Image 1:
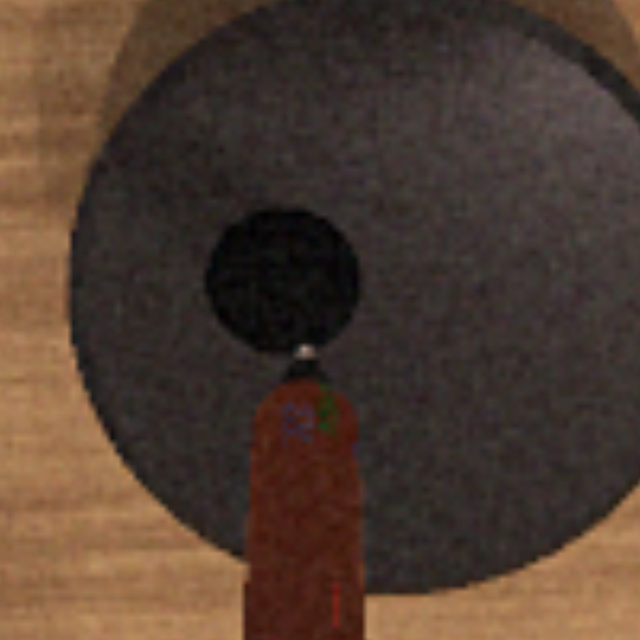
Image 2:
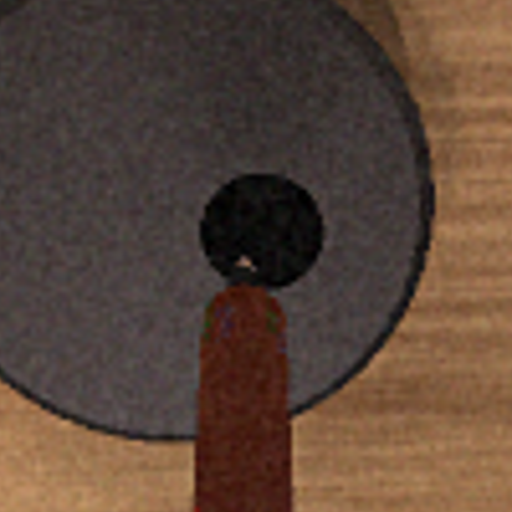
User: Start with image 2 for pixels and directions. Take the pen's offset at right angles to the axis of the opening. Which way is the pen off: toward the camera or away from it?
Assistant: Toward the camera, 1.3 mm.

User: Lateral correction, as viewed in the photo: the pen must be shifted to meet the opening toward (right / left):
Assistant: Right

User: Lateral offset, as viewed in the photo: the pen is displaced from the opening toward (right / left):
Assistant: Left

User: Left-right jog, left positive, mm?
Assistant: -1.7 mm
